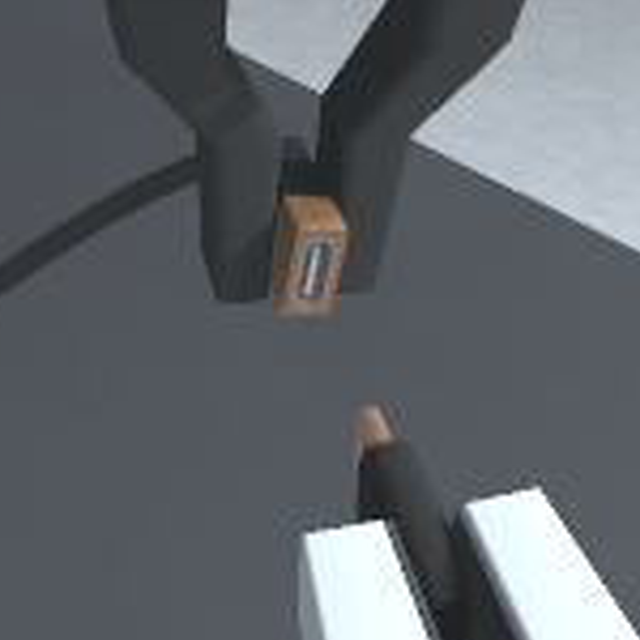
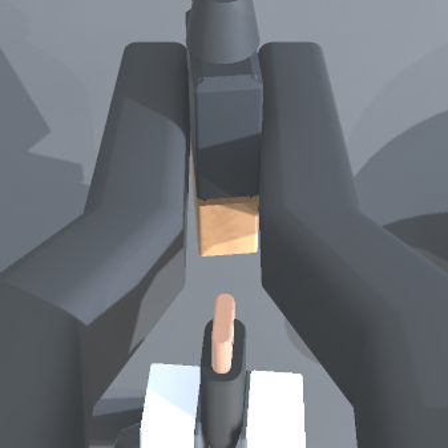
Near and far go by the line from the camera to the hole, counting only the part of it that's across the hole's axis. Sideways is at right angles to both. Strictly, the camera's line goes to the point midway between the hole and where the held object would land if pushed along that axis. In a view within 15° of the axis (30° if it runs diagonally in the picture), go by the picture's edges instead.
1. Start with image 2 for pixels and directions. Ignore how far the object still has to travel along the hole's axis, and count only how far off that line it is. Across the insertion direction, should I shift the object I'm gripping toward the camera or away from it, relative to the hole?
I should shift it toward the camera.
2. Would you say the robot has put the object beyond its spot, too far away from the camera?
Yes
